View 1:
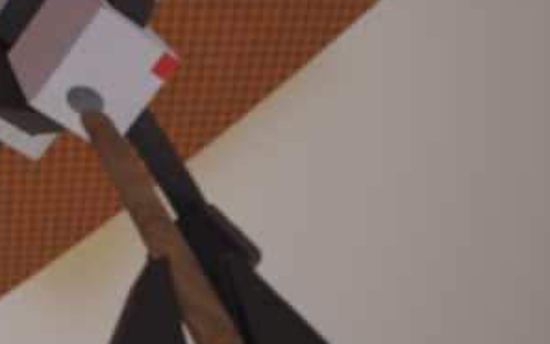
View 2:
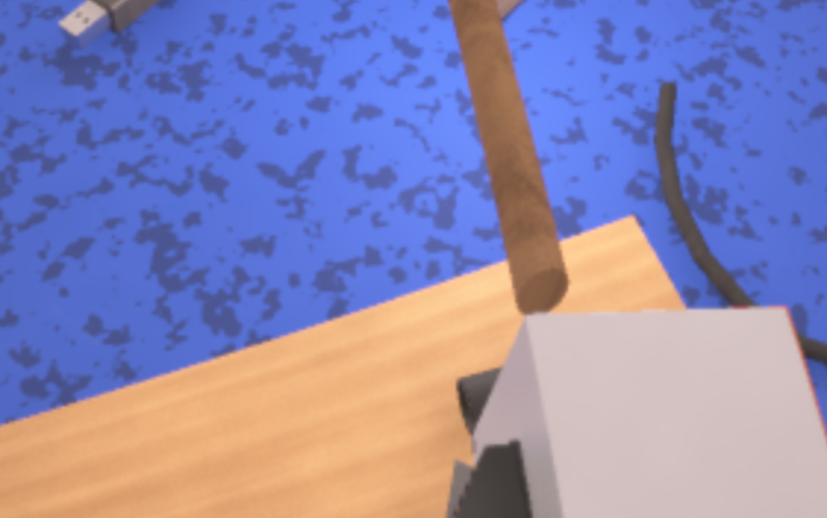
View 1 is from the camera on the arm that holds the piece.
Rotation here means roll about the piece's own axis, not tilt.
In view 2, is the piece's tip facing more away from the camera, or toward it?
Toward

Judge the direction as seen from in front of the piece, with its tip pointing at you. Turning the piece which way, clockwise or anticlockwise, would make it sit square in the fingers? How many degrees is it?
Clockwise, 32 degrees
